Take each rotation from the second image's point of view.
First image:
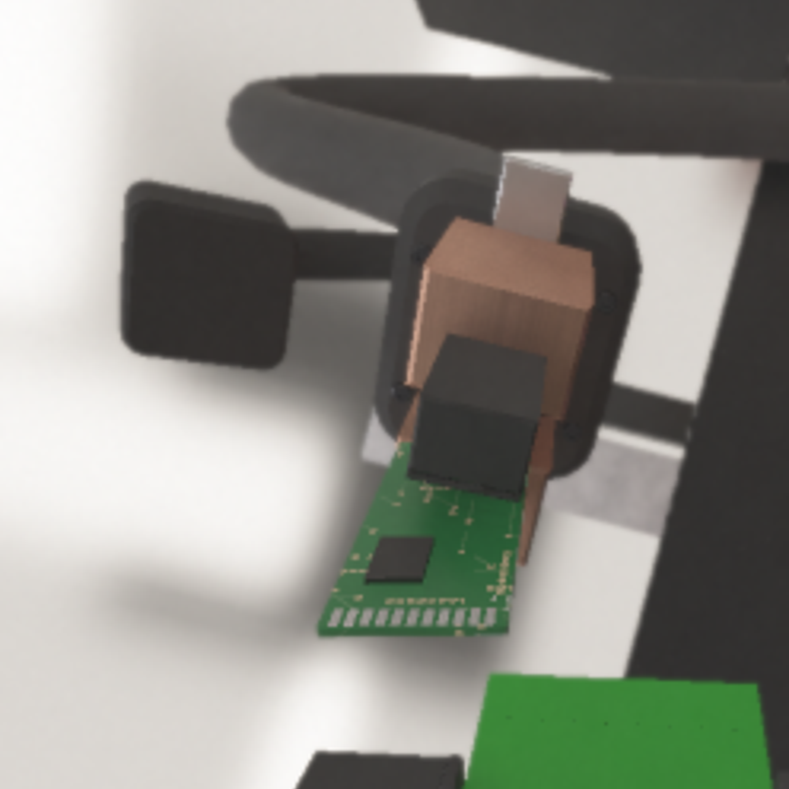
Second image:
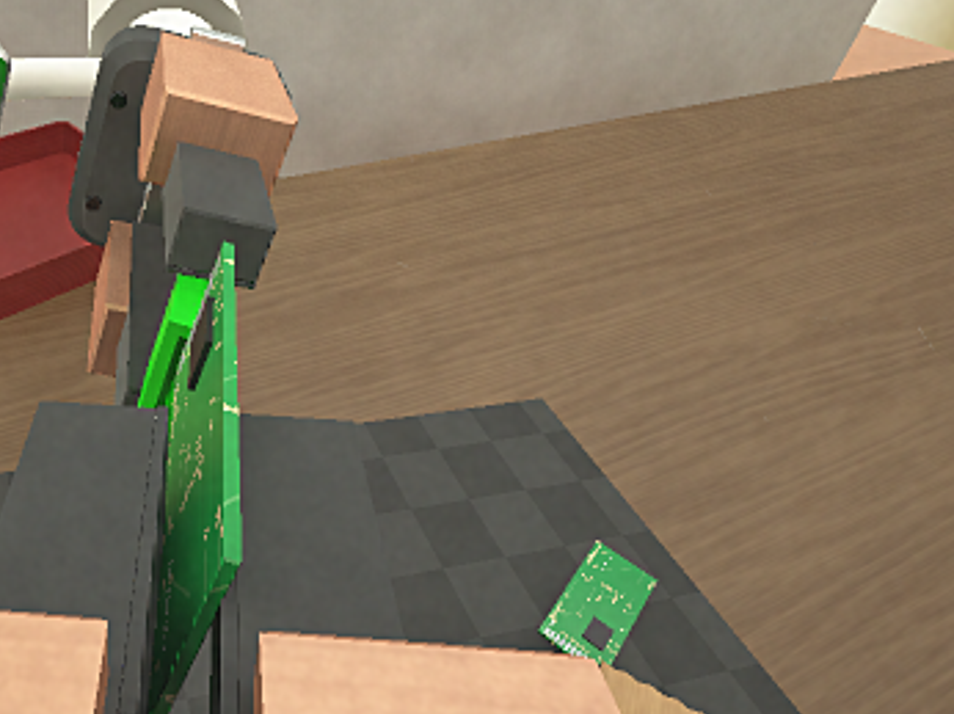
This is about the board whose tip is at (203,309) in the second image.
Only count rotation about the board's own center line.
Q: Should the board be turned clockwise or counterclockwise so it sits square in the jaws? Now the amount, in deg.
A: Counterclockwise, 15°
